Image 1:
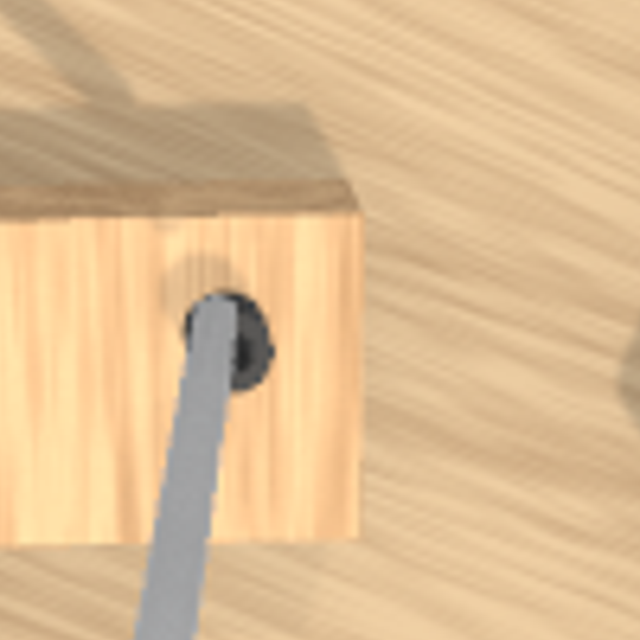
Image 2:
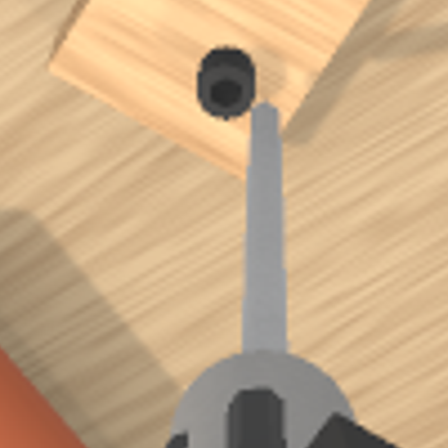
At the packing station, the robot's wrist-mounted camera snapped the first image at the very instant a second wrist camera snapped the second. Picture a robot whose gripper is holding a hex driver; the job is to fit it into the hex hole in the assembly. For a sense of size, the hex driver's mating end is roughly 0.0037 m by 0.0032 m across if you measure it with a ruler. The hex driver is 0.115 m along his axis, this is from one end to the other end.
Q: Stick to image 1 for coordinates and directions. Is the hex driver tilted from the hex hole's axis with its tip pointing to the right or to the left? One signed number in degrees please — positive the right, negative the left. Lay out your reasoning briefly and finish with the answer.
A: Tip at [216, 313]
30 mm back along its center line: [186, 502]
If it were straight, that would be at [253, 465]
The difference has a component of 74.4 px to the left
At about 15.18 px/mm, that's 74.4 / 15.18 = 4.9 mm
Its rear end leans asin(4.9 / 30) = 9° that way, so its tip points to the right
Final answer: +9
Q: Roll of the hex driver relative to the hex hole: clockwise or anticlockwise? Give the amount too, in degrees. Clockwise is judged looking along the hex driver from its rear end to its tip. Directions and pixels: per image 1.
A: Unclear from this view: probably between 29 deg clockwise and 5 deg anticlockwise. I'd look again from closer, or from another side.
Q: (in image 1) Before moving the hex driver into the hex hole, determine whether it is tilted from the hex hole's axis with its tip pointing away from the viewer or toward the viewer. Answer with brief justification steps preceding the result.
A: Tip at [216, 313]
30 mm back along its center line: [186, 502]
If it were straight, that would be at [253, 465]
The difference has a component of 24.5 px away from the viewer
At about 14.14 px/mm, that's 24.5 / 14.14 = 1.7 mm
Its rear end leans asin(1.7 / 30) = 3° that way, so its tip points toward the viewer
Final answer: toward
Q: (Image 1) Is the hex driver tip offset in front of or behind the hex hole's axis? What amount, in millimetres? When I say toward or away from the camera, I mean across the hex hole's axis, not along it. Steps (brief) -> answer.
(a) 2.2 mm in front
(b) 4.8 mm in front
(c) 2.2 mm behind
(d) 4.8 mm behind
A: Image 1: tip at [216, 313], hex hole at [230, 353]
Image 2: tip at [265, 115], hex hole at [225, 92]
Let g be the gap along the axis, d the offset away from image 1's camera, and s the offset to the right in image 1
s ≈ -0.3 mm
In image 1 it looks -3.3 mm out along the axis: 0.36 g + 0.93 d = -3.3
In image 2 it looks 2.3 mm out along the axis: 0.44 g - 0.24 d + 0.86 s = 2.3
Solving: g = 3.2 mm, d = -4.8 mm
Final answer: b
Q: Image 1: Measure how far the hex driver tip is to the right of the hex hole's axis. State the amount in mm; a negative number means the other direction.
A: -0.3
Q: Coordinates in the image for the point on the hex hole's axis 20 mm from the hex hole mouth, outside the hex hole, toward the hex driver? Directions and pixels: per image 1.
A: [254, 451]
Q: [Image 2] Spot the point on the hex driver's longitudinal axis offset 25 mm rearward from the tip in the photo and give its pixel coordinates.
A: [264, 190]
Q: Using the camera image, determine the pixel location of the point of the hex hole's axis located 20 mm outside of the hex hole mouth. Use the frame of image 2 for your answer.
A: [221, 178]
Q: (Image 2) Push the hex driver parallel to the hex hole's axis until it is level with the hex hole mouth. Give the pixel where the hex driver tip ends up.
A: [265, 102]
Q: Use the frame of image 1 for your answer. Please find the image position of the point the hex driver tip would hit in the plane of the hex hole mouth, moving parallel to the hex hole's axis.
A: [213, 299]
